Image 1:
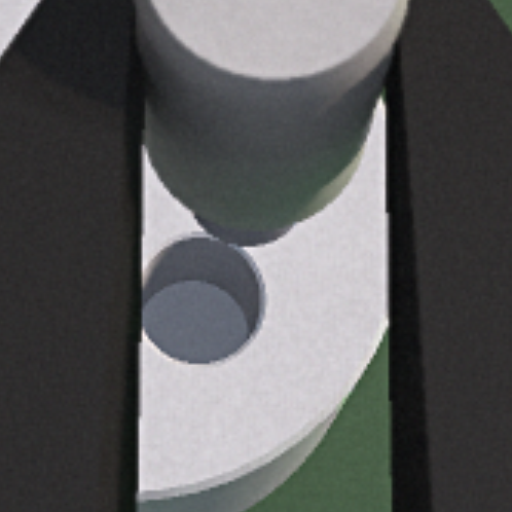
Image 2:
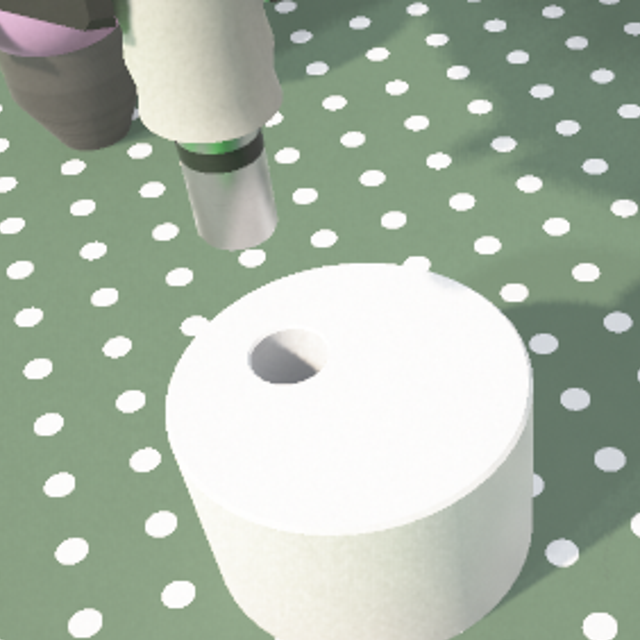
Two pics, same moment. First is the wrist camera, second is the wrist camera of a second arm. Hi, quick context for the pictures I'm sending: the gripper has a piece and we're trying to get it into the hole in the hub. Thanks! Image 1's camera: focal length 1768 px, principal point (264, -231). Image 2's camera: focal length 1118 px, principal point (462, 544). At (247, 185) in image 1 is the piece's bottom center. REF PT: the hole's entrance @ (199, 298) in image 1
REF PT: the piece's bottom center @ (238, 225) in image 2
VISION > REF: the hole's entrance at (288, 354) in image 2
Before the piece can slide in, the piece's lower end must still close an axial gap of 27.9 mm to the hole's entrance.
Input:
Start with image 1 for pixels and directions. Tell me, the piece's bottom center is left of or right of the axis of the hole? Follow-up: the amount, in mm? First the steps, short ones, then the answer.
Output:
Bottom at (247, 185), hole at (199, 298)
Gap along the axis ≈ 27.9 mm
Pushed straight in, it lands at (228, 267)
Its miss has a component of 28.8 px right
Scale that way ≈ 10.17 px/mm
Offset = 28.8 / 10.17 = 2.8 mm
=> Right, 2.8 mm
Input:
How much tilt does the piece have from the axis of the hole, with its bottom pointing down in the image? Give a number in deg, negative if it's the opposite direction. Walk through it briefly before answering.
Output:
Bottom at (247, 185)
30 mm back along its center line: (261, 64)
If it were straight, that would be at (275, 60)
The difference has a component of 3.3 px down in the image
At about 13.5 px/mm, that's 3.3 / 13.5 = 0.2 mm
Its top leans asin(0.2 / 30) = 0° that way
=> 0
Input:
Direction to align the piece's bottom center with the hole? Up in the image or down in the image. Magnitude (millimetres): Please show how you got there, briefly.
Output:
Bottom at (247, 185), hole at (199, 298)
Gap along the axis ≈ 27.9 mm
Pushed straight in, it lands at (228, 267)
Its miss has a component of 31.6 px up in the image
Scale that way ≈ 10.3 px/mm
Offset = 31.6 / 10.3 = 3.1 mm
=> Down, 3.1 mm
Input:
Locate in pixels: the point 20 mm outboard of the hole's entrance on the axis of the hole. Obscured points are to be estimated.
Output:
(209, 244)
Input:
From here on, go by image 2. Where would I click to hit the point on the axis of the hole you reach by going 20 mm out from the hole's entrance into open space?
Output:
(264, 252)
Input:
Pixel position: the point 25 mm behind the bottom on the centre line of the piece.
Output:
(199, 47)
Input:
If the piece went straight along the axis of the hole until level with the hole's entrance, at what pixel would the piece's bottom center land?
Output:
(276, 372)
